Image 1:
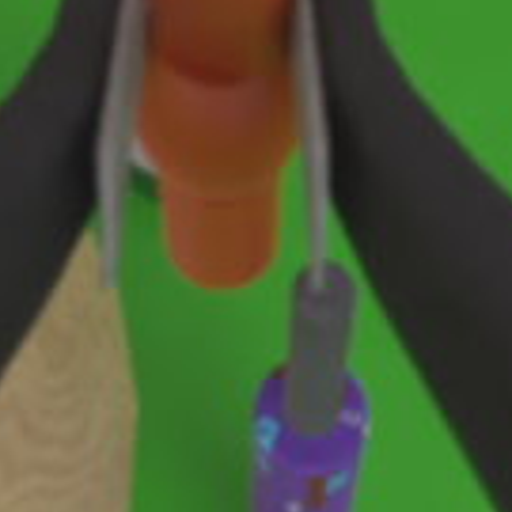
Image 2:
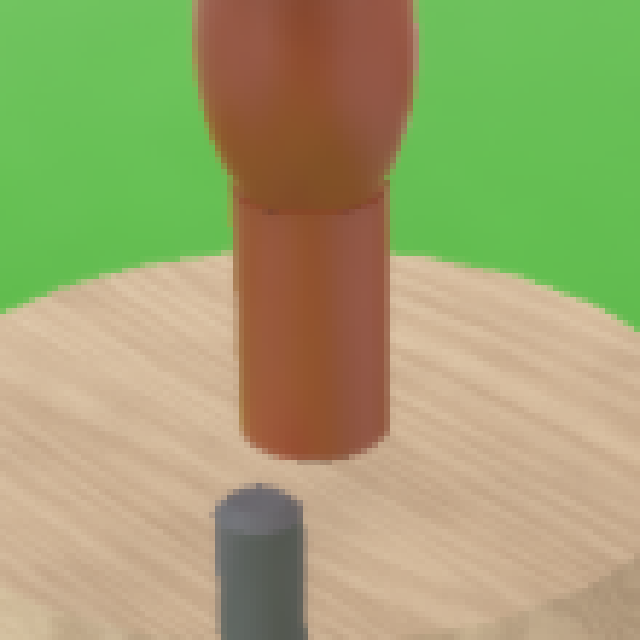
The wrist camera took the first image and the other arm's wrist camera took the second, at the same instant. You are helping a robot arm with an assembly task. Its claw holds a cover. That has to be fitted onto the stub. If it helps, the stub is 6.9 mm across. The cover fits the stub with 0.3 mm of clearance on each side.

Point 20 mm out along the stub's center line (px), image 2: (248, 259)
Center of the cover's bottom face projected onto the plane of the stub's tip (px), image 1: (221, 236)
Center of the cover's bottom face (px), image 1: (221, 235)

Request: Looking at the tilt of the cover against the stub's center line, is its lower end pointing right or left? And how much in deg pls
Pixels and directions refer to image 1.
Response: 0°
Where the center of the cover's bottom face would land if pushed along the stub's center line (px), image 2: (315, 428)

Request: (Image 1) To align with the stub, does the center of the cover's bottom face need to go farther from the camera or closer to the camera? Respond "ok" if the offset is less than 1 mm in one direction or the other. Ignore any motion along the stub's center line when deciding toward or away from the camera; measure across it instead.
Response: Closer

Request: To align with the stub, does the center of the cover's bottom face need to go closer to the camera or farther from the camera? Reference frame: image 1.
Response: Closer
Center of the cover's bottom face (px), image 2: (315, 427)
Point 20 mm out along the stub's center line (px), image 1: (334, 205)
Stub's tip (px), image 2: (258, 499)
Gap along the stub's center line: 0 mm
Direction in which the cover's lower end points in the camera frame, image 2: [-0.03, 0.81, 0.58]
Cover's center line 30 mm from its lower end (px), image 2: (306, 67)

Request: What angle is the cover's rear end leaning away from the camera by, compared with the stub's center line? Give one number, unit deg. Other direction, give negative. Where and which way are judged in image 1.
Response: 0
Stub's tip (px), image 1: (324, 287)
